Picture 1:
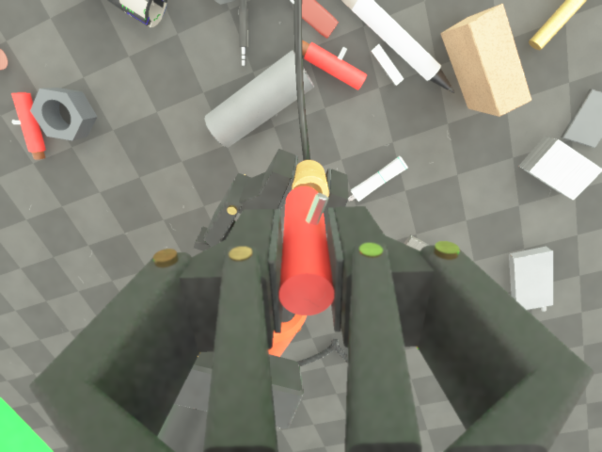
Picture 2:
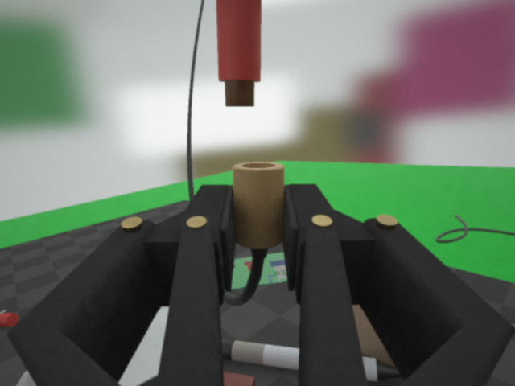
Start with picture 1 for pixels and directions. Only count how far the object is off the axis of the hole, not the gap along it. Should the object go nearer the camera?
No

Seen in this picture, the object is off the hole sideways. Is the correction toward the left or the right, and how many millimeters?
Toward the right, 3 mm

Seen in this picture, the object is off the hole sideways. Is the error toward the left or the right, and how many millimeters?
Toward the left, 3 mm

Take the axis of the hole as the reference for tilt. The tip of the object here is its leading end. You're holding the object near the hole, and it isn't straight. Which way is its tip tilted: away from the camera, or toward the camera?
toward

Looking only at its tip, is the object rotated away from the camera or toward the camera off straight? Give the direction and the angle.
Toward the camera, 3°

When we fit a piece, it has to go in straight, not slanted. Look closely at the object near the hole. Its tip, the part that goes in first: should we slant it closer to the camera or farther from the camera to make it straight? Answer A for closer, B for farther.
B
